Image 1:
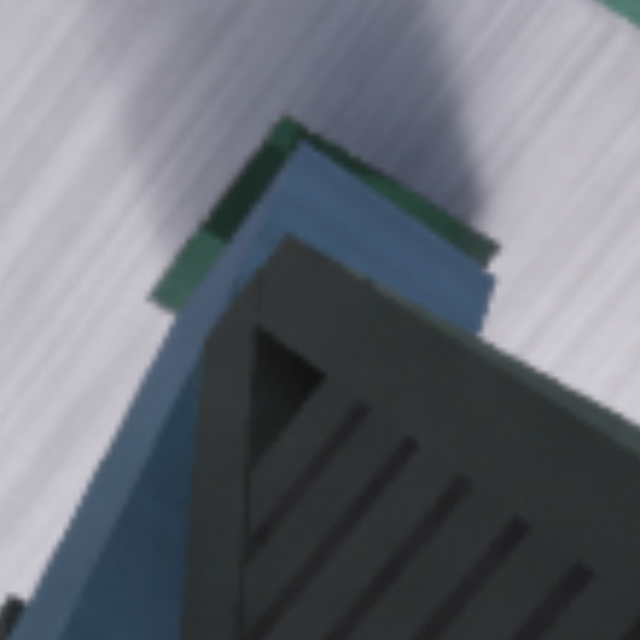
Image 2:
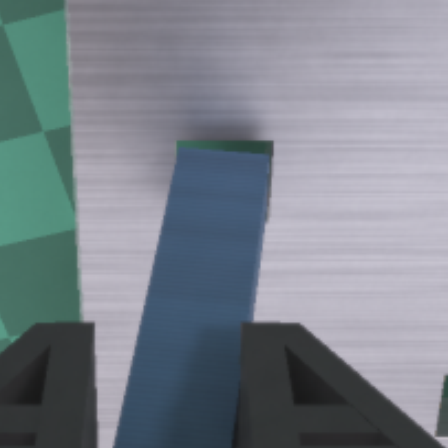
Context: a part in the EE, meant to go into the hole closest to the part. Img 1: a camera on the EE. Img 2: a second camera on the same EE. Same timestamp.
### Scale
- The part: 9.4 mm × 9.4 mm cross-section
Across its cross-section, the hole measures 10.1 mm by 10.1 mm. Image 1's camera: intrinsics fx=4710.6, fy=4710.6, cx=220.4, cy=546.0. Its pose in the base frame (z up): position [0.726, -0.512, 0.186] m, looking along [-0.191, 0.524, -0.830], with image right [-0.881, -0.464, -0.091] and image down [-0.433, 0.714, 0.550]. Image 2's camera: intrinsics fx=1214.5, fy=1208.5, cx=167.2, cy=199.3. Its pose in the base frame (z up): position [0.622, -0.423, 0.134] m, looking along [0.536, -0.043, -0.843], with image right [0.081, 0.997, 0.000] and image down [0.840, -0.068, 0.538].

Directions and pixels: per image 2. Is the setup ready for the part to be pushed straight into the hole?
No. Swing the part's rear end 9 deg right and 9 deg towards the camera, pivoting on its leading end. Move the part 0.7 mm away from the camera. Then slide it straight in.
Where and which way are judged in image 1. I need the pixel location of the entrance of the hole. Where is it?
(322, 272)
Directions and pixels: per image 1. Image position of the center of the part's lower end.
(333, 300)
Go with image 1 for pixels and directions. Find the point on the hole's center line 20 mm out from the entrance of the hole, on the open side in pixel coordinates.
(282, 547)
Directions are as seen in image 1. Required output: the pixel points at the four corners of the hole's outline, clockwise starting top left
(284, 116), (498, 246), (358, 422), (148, 298)
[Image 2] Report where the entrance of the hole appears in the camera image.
(222, 182)
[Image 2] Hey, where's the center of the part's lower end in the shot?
(223, 185)
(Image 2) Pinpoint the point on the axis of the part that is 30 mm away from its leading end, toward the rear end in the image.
(184, 408)
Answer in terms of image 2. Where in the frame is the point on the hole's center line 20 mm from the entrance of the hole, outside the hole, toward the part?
(231, 294)
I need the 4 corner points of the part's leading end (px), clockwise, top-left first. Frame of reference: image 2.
(178, 147), (269, 154), (265, 221), (179, 213)
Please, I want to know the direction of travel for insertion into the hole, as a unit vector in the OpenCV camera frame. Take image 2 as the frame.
[0.00, -0.54, 0.84]
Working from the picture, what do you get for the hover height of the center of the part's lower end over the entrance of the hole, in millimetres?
1.6 mm
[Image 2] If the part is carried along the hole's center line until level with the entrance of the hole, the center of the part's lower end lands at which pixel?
(222, 177)
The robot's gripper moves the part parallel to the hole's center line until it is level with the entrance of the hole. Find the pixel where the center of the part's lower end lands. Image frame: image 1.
(336, 280)
